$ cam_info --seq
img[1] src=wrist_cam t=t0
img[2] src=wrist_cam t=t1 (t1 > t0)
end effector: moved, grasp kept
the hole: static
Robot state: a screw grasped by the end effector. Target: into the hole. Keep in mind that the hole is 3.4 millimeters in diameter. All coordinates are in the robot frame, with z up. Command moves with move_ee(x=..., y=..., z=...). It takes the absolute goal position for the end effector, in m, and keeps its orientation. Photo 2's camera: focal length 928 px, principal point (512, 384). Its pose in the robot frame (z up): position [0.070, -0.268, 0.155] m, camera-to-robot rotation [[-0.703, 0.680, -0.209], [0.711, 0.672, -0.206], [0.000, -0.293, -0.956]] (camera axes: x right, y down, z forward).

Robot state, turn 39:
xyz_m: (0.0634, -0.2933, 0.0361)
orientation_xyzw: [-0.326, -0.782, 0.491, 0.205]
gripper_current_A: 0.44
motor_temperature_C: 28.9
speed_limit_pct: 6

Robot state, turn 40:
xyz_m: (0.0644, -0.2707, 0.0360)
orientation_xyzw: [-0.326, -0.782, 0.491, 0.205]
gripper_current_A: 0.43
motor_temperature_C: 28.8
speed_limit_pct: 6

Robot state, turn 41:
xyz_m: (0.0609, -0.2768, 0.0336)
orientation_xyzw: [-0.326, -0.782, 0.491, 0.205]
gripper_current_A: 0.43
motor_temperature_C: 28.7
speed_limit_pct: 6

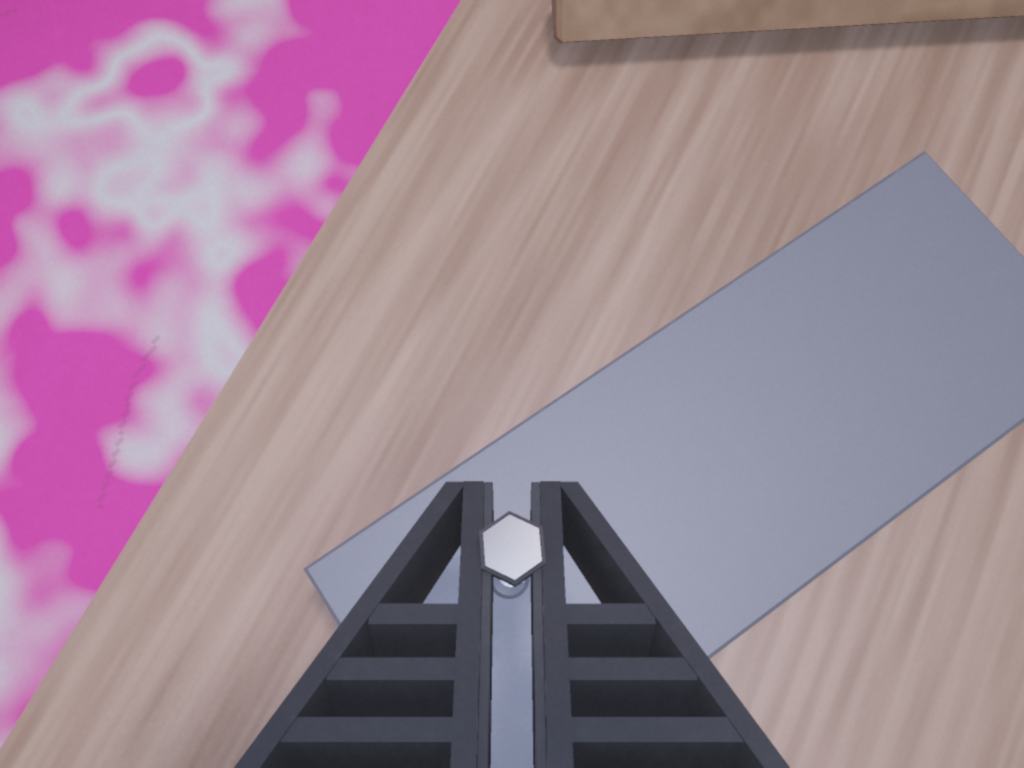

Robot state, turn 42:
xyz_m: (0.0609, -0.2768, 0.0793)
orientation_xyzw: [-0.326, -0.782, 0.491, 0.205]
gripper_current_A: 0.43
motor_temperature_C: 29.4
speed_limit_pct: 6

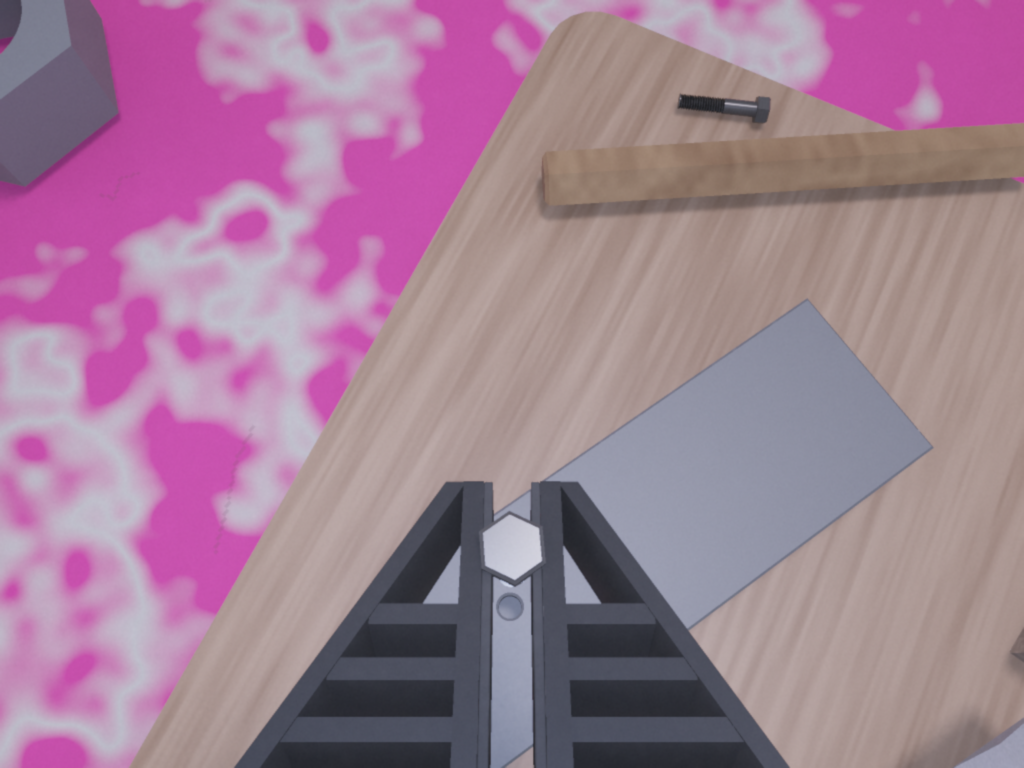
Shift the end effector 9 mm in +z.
move_ee(x=0.0609, y=-0.2768, z=0.0883)

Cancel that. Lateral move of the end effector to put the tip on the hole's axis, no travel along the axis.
move_ee(x=0.0609, y=-0.2773, z=0.0793)

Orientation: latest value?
[-0.326, -0.782, 0.491, 0.205]
